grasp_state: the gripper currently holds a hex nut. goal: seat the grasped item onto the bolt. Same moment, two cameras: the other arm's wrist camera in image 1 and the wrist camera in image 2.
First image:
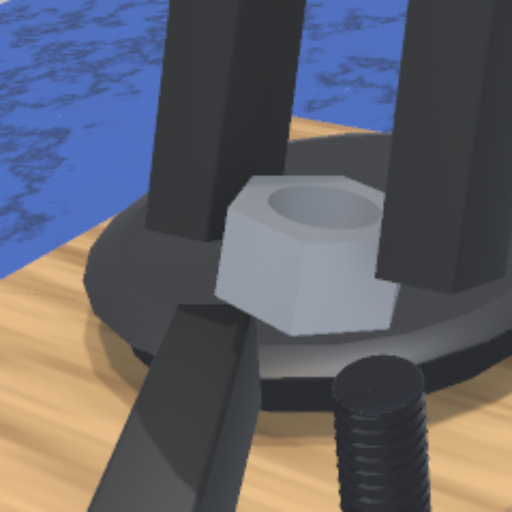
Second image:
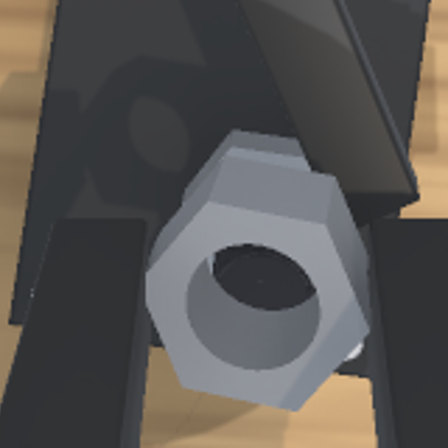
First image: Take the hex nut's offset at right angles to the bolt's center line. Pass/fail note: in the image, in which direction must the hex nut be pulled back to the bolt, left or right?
Right

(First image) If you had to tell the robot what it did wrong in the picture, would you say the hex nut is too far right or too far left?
I'd say it's too far left.

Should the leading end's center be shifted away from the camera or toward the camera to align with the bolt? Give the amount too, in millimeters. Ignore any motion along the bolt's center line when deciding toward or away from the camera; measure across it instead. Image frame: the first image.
away, 10 mm

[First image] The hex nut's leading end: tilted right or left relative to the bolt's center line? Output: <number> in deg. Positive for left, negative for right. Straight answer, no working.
12.7

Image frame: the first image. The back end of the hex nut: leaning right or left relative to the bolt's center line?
right

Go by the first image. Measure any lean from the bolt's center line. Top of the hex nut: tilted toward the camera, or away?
Away

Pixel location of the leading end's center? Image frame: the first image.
(311, 292)

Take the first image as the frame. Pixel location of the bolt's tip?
(378, 380)

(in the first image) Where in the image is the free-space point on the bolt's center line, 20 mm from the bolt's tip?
(368, 233)

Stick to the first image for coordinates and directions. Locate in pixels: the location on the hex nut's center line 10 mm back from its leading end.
(324, 208)

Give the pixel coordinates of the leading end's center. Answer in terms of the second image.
(267, 252)

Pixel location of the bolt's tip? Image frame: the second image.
(260, 305)

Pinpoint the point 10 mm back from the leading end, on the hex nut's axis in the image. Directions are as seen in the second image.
(252, 306)

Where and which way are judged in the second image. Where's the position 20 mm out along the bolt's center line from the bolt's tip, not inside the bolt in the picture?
(261, 380)

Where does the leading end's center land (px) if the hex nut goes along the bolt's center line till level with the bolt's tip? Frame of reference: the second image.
(266, 198)

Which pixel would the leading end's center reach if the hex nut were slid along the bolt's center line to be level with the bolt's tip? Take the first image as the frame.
(322, 437)
